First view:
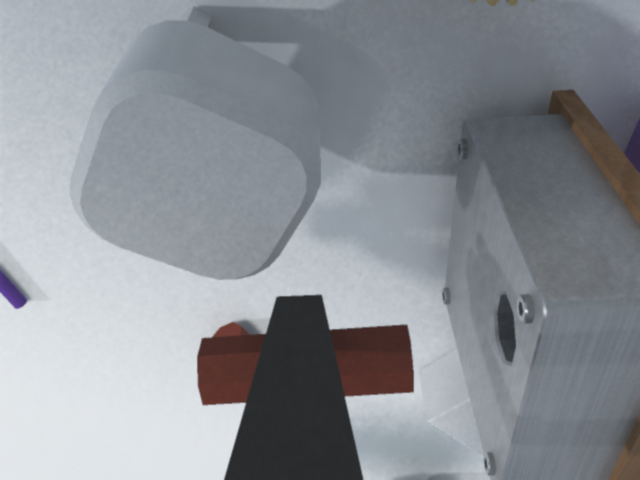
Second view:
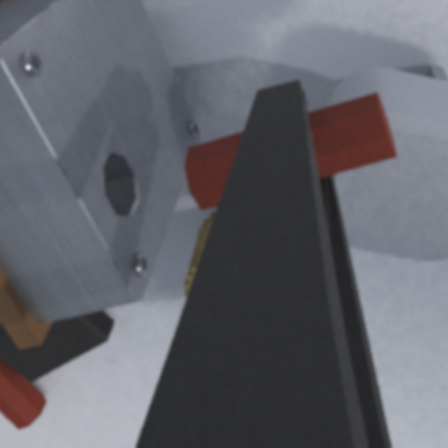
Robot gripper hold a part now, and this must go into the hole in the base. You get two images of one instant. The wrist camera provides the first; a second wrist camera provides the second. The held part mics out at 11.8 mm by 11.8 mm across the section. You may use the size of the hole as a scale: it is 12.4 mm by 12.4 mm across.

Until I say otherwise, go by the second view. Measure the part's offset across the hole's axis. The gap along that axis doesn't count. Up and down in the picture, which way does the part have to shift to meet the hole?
Up
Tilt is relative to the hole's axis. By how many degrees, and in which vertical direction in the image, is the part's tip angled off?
2° down
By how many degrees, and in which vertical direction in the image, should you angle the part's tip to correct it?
2° up
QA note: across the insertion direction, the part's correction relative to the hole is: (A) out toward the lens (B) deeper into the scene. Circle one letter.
B
